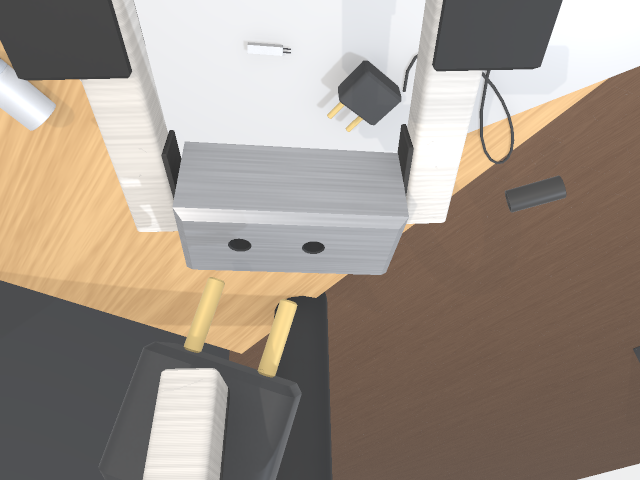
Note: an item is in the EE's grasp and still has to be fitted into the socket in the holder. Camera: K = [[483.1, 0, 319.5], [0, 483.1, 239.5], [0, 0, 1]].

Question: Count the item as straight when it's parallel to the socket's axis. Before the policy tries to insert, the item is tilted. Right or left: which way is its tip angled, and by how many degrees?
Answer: Right, 16 degrees

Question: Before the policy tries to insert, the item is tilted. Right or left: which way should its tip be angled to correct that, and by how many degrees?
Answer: Left, 16 degrees

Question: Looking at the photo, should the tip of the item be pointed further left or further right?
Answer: It should be pointed further left.

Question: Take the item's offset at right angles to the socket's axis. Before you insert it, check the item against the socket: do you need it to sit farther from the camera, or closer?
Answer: Closer

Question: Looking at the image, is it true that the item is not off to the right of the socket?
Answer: Yes

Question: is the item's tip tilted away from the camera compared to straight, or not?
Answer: no

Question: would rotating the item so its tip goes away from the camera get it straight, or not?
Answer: yes

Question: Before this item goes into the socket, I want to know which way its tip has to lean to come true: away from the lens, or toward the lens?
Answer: Away from the lens
